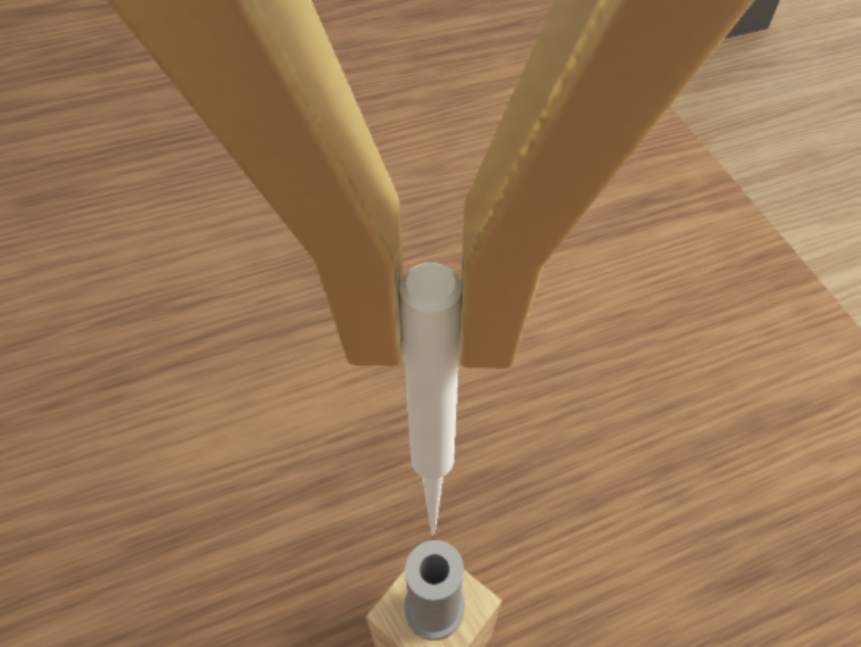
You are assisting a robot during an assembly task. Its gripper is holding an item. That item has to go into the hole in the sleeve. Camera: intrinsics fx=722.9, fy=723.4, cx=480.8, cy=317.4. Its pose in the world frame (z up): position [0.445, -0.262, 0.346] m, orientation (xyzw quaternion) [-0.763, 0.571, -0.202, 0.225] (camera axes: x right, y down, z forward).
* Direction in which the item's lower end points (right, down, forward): [-0.05, 0.57, 0.82]
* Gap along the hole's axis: 48.8 mm
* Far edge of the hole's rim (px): (434, 554)

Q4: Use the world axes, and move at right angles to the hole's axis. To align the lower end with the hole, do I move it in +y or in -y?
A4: +y
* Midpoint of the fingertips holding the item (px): (431, 332)
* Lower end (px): (433, 532)

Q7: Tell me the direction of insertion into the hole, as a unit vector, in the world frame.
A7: [0.00, 0.00, -1.00]
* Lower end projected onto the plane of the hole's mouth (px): (433, 582)

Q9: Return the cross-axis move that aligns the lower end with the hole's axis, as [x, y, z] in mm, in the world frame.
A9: [4.1, 1.0, 0.0]
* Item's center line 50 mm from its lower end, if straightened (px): (432, 454)
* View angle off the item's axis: 19°

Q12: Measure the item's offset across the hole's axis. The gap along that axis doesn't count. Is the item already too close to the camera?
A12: Yes

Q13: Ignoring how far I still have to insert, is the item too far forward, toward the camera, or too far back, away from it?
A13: It's too far forward.
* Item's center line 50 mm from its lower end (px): (432, 454)
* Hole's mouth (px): (434, 569)

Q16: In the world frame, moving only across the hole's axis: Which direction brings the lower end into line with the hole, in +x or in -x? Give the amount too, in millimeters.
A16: +x, 4.1 mm
